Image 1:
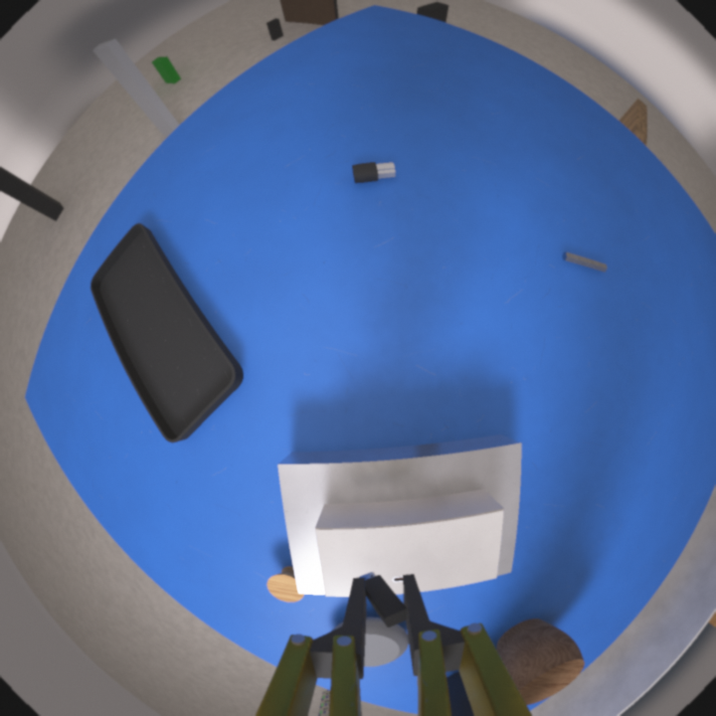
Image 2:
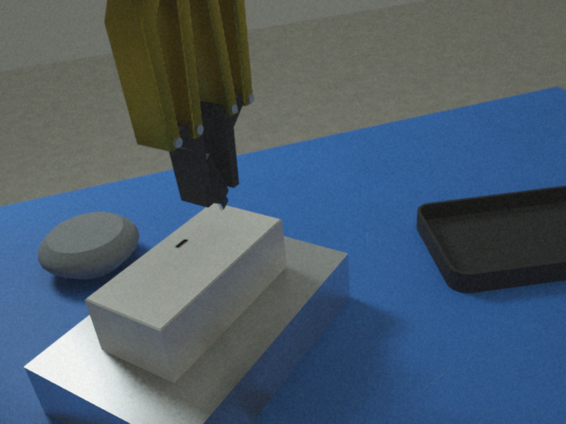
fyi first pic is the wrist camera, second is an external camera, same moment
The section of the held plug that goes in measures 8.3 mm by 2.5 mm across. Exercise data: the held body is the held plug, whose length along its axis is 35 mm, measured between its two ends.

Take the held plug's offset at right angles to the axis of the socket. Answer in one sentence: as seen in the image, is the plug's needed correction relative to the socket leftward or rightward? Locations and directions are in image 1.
Its needed correction is rightward.

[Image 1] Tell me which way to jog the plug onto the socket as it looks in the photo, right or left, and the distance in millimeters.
Right, 18.1 millimeters

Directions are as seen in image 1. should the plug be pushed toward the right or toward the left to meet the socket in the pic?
toward the right

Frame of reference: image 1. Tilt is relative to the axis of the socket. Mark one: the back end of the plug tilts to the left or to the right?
right

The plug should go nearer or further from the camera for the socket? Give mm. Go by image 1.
Further, 19.8 mm.

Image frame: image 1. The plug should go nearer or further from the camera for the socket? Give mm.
Further, 19.8 mm.

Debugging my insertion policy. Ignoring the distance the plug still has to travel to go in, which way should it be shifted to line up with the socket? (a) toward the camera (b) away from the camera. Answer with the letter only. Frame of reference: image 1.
b

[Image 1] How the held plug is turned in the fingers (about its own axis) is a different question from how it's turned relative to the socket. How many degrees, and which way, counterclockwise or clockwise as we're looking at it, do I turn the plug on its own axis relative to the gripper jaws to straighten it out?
8.4 degrees clockwise

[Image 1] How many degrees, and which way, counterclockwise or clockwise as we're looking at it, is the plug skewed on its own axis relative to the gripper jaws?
8.4 degrees counterclockwise

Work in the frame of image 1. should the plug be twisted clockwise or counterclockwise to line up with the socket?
clockwise
